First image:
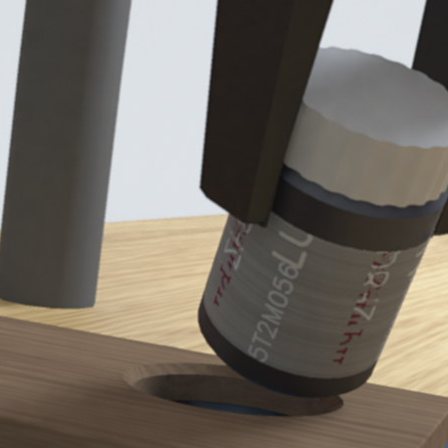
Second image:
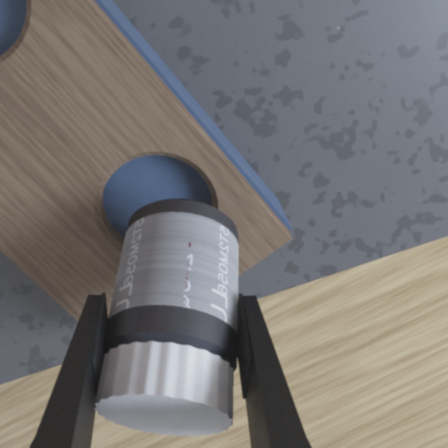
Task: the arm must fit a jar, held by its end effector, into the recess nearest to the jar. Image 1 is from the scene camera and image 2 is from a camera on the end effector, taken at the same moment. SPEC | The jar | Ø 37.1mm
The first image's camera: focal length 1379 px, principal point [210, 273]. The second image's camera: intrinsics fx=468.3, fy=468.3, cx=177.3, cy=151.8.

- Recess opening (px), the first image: [233, 387]
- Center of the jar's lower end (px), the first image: [284, 342]
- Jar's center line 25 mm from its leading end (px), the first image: [322, 241]
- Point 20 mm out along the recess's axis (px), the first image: [246, 288]
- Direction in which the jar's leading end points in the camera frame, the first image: [-0.26, 0.80, 0.54]
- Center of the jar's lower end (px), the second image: [183, 228]
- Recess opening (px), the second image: [156, 210]
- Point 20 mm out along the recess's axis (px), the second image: [154, 238]
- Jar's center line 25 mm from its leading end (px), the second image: [175, 298]
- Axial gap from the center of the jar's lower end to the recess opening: 9.7 mm
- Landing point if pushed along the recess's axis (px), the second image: [182, 215]
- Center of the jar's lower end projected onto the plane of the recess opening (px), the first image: [278, 389]

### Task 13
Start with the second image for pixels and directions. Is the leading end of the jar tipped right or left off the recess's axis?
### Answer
Right

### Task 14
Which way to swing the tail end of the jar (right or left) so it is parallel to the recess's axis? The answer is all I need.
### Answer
Right

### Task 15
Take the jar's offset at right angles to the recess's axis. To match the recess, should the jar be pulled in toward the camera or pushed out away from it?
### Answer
Pulled in

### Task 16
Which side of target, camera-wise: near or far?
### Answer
Far.

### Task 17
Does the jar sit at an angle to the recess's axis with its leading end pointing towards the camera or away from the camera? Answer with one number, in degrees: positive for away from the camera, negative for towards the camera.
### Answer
-27

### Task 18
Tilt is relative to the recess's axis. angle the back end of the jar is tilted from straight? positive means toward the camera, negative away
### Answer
-27°

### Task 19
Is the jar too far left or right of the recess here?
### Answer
right

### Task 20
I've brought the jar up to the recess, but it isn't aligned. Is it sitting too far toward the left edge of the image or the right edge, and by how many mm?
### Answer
The right edge, 9.4 mm

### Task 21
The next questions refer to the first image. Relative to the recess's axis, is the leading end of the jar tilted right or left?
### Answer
Left
